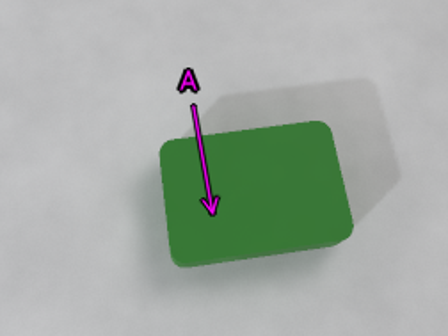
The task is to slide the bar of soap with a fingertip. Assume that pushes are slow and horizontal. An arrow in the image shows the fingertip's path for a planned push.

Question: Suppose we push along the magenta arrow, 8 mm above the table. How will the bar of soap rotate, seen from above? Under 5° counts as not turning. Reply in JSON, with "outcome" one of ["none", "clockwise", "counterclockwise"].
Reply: {"outcome": "counterclockwise"}
